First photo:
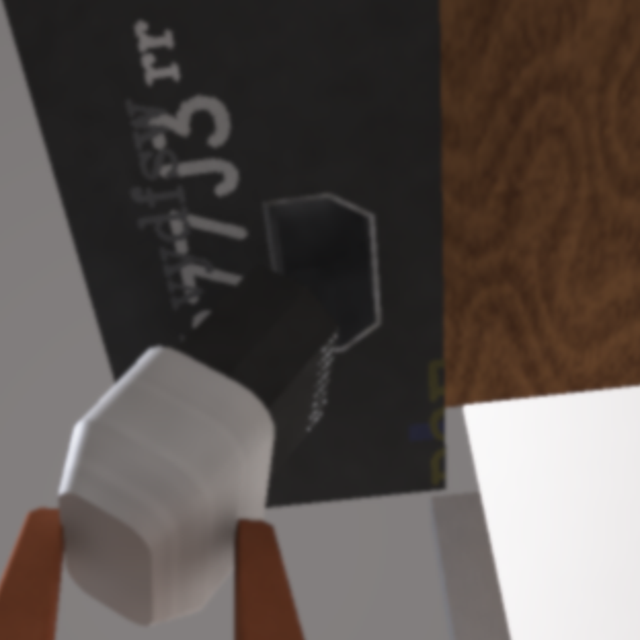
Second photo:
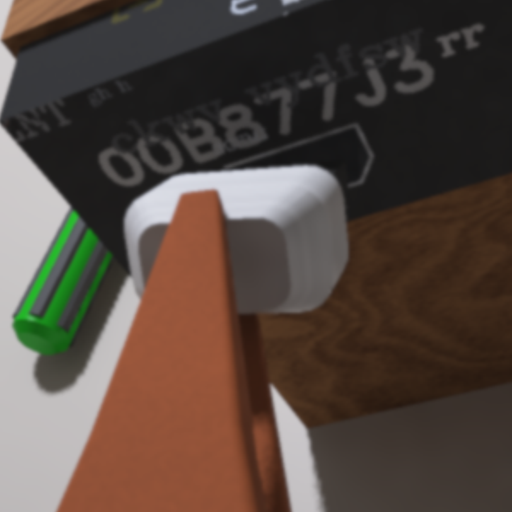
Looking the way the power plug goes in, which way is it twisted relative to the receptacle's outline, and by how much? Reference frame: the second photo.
Clockwise, 13.5°
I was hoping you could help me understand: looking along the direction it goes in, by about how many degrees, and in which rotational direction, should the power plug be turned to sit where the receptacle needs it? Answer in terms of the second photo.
13.5° counterclockwise
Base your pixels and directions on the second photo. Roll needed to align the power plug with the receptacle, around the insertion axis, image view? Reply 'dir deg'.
ccw 13.5
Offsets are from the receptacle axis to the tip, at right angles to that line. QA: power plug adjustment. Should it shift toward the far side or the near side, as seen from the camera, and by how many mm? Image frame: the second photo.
Far side, 4 mm
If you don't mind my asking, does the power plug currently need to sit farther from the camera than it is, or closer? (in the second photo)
farther
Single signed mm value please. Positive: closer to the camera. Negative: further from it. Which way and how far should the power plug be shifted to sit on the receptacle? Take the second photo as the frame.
-4
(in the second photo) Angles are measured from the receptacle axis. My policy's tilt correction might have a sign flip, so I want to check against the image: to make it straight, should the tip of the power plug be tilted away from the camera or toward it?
The tip should be tilted toward the camera.
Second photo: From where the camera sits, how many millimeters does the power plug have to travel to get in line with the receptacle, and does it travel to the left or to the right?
4 mm, to the right
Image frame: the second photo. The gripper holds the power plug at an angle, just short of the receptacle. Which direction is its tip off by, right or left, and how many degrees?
Right, 12.2 degrees
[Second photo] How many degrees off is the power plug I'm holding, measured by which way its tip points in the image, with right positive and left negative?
12.2°
